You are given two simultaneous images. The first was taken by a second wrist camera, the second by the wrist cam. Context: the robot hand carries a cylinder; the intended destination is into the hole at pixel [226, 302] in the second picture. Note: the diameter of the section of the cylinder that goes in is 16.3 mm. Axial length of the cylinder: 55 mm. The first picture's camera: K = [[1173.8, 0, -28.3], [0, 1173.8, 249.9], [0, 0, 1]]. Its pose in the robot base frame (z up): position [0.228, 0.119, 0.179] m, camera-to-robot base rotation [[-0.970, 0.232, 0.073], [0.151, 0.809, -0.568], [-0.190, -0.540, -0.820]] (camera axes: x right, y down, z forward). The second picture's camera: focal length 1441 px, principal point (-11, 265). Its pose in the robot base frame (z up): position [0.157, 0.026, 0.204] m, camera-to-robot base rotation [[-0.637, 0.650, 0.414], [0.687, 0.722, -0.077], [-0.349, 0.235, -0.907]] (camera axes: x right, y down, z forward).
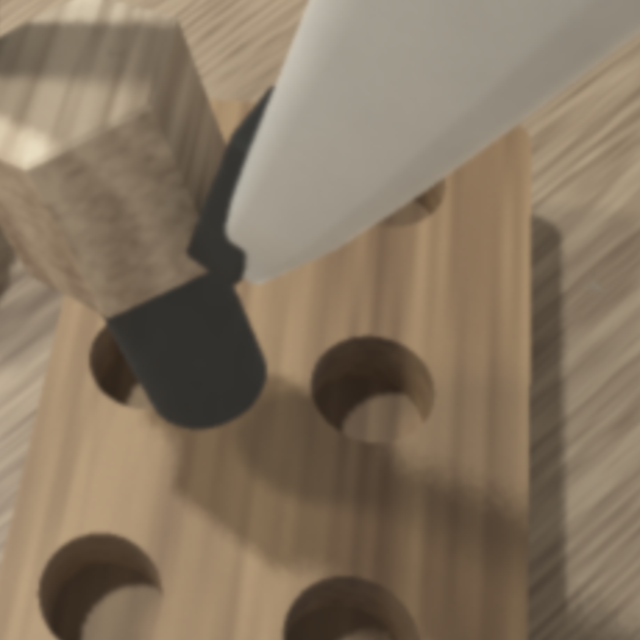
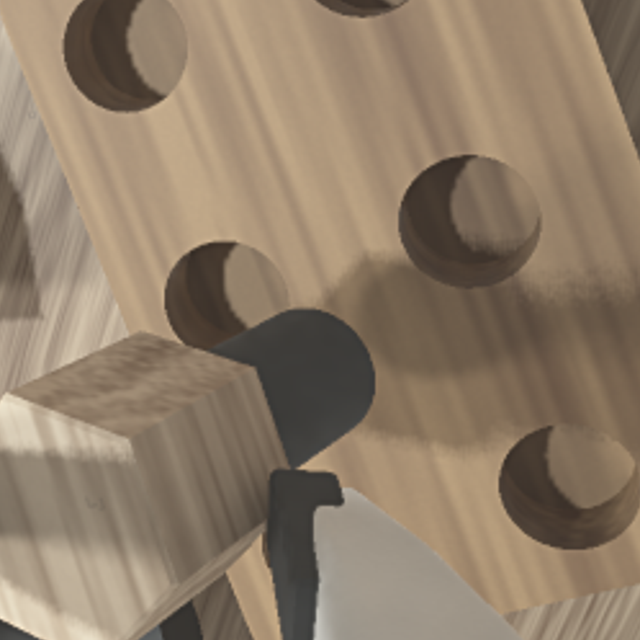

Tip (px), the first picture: (206, 377)
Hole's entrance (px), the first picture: (144, 357)
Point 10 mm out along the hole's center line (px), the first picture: (139, 325)
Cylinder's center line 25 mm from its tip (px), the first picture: (148, 258)
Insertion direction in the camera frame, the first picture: [0.19, 0.54, 0.82]
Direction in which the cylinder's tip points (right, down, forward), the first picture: [0.41, 0.64, 0.65]
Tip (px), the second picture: (311, 373)
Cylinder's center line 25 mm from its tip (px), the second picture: (210, 434)
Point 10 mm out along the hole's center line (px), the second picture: (210, 323)
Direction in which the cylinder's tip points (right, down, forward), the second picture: [0.60, -0.21, 0.77]
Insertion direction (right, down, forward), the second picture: [0.35, -0.23, 0.91]
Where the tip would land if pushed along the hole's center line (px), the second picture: (327, 340)
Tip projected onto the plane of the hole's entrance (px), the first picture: (208, 422)

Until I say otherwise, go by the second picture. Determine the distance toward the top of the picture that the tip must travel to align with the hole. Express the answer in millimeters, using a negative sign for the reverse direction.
+4

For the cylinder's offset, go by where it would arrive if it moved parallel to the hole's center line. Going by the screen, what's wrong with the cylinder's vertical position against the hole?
It's low
